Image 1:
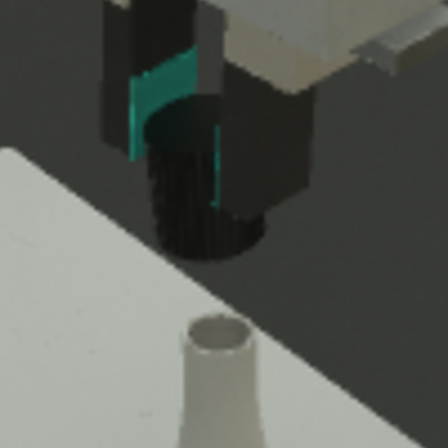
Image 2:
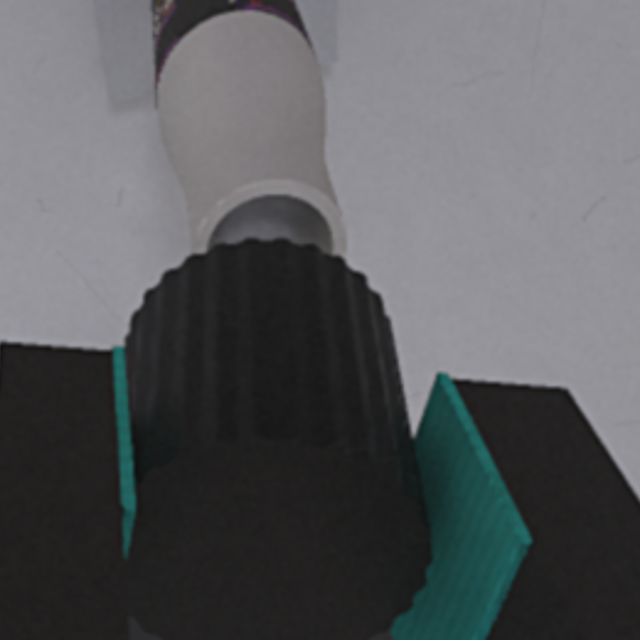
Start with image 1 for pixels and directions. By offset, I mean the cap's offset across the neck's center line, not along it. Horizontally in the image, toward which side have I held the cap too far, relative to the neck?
The left.

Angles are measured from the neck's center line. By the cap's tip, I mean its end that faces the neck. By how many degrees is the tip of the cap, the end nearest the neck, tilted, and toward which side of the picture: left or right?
4° to the right

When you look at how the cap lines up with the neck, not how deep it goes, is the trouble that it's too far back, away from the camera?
Yes

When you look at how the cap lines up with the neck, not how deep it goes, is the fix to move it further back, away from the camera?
No

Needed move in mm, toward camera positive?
4 mm
